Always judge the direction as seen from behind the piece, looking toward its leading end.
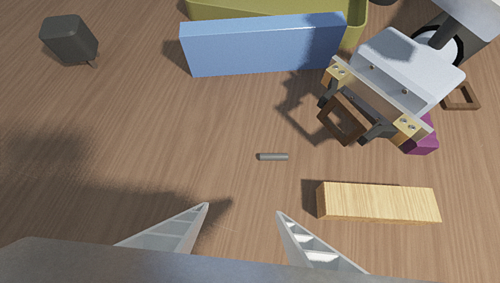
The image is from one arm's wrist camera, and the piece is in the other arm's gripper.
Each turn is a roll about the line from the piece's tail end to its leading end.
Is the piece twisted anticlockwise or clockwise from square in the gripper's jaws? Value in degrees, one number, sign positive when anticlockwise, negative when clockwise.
8
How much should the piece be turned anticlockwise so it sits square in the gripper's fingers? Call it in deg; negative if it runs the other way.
-8
